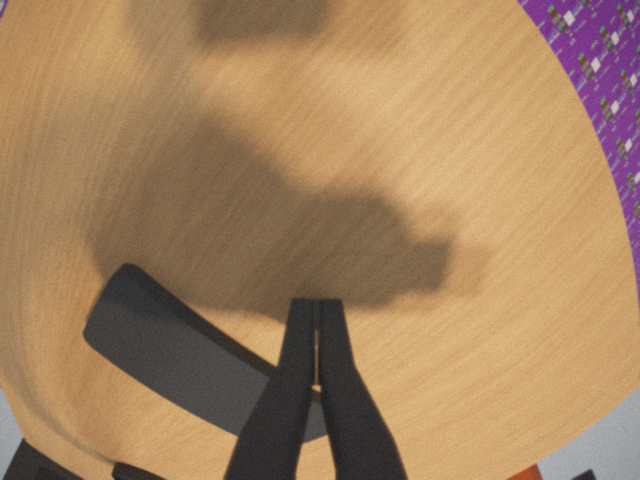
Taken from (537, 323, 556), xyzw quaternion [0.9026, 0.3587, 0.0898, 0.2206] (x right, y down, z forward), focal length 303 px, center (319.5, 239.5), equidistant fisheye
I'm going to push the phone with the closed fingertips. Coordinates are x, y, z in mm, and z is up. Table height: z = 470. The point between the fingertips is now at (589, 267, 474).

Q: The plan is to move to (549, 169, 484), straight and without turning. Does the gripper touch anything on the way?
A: Yes
